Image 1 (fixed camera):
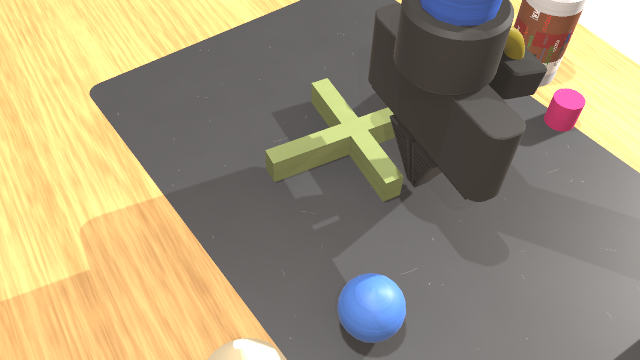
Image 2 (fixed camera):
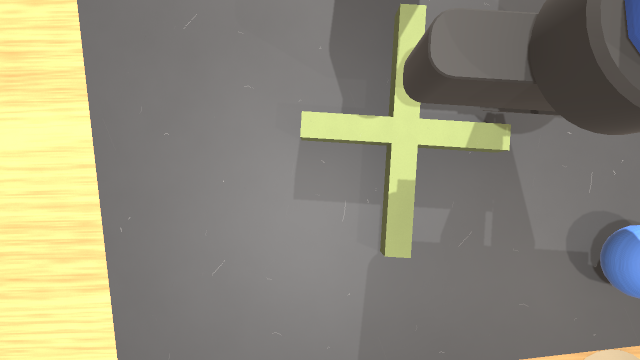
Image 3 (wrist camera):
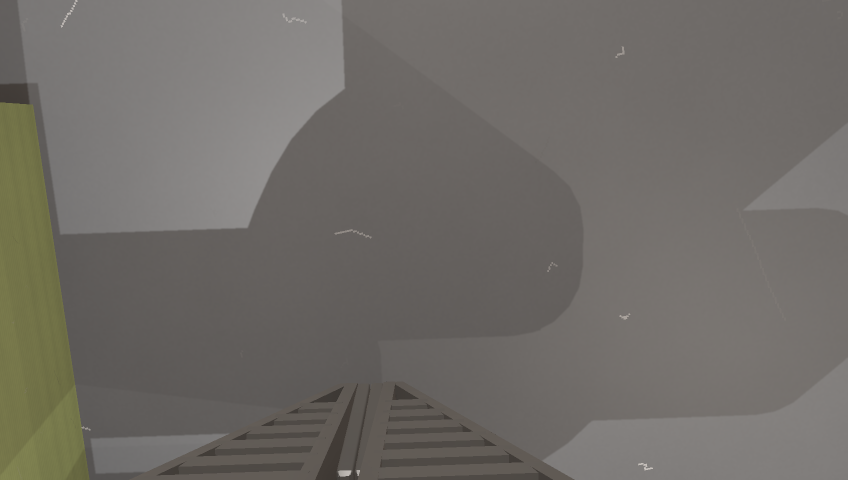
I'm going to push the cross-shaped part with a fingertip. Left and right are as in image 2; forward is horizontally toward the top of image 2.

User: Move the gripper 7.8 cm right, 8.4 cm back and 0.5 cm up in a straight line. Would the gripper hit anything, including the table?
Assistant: Yes.
